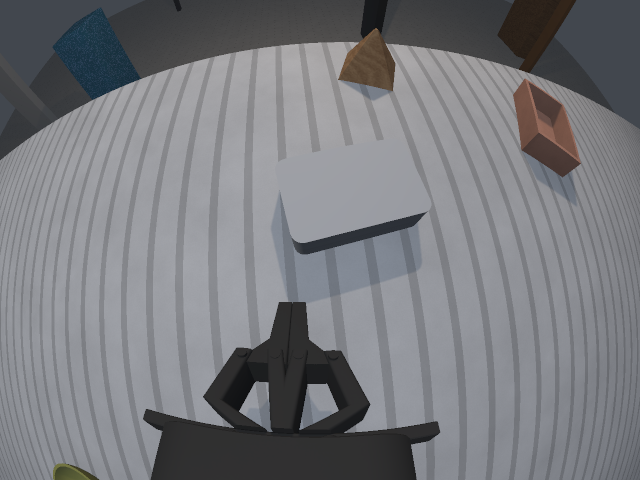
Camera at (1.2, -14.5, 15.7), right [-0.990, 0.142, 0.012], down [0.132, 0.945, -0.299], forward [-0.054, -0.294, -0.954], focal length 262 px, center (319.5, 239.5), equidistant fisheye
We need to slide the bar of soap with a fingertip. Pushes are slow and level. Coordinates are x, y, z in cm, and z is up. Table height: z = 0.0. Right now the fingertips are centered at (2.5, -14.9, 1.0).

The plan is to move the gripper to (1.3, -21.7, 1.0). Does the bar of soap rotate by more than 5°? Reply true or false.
true
